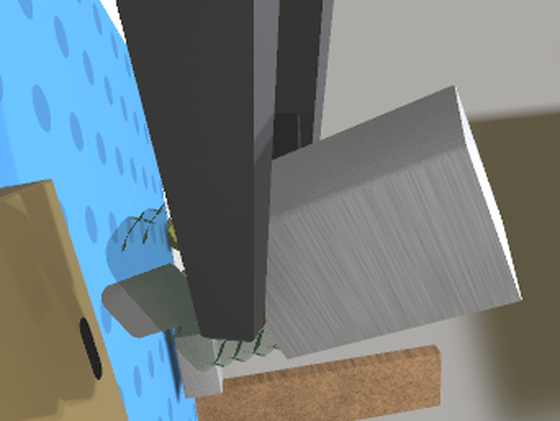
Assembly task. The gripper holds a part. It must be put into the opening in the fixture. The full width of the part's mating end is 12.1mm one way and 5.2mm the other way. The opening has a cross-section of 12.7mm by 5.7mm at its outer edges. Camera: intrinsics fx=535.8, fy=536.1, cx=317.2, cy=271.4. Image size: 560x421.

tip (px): (123, 312)
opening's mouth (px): (91, 348)
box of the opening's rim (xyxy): [79, 317, 102, 380]
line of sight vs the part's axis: 48°
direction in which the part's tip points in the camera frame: [-0.89, 0.28, 0.37]
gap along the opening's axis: 7.5 mm
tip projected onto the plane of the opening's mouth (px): (82, 321)
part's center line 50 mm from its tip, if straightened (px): (379, 258)

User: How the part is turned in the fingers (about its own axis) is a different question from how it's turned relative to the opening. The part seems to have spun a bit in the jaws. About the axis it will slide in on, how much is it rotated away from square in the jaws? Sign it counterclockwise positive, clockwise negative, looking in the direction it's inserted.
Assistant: 17°

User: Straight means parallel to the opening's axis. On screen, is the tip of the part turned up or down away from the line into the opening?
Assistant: down

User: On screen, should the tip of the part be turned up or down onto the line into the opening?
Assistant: up

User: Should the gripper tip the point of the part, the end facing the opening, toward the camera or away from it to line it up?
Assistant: Toward the camera

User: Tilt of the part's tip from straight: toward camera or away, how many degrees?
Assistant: Away, 28°

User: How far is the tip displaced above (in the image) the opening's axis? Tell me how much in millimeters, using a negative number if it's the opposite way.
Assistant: 5.4

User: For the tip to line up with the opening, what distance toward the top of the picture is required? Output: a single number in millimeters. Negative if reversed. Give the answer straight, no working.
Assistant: -5.4

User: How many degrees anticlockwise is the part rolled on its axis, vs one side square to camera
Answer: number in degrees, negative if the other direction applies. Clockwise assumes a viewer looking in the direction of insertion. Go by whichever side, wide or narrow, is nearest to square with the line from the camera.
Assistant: 31

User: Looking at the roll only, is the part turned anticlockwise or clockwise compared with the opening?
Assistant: anticlockwise

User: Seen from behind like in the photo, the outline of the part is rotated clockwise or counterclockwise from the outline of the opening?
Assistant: counterclockwise
